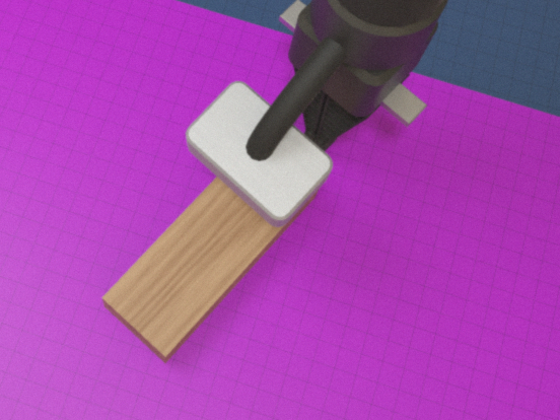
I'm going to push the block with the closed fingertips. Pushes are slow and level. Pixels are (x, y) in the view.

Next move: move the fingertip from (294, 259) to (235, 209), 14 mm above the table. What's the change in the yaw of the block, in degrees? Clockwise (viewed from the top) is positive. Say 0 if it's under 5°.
-26
